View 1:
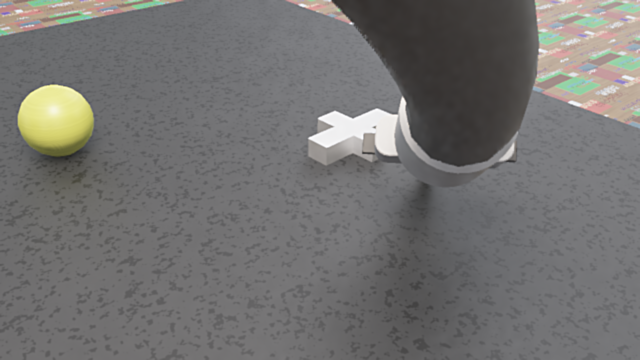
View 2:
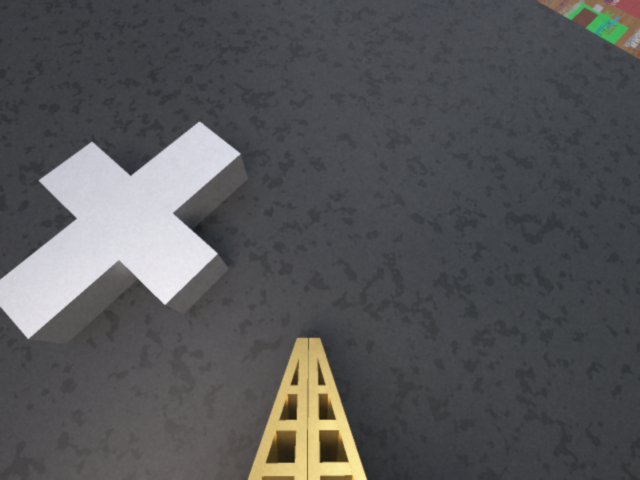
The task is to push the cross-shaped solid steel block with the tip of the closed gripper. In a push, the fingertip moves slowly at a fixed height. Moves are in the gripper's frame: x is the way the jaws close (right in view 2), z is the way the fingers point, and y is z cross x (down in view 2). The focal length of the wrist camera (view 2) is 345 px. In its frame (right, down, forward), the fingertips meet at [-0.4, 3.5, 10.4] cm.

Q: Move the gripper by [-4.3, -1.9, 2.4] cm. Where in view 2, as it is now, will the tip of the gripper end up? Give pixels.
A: [178, 259]

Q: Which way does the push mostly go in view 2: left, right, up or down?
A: left

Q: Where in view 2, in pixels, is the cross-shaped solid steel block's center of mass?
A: [136, 226]

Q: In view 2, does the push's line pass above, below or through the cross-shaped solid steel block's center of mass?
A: Through it

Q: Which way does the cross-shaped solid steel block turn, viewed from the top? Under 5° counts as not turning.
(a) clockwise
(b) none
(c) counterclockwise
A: b

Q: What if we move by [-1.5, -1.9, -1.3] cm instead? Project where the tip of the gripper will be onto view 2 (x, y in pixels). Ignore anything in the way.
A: [244, 343]
